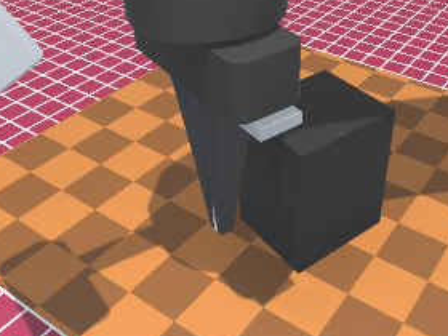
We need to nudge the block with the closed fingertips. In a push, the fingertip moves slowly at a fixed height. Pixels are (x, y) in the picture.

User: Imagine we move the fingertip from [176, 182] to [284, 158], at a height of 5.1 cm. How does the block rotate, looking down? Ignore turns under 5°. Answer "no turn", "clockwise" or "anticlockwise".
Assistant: no turn
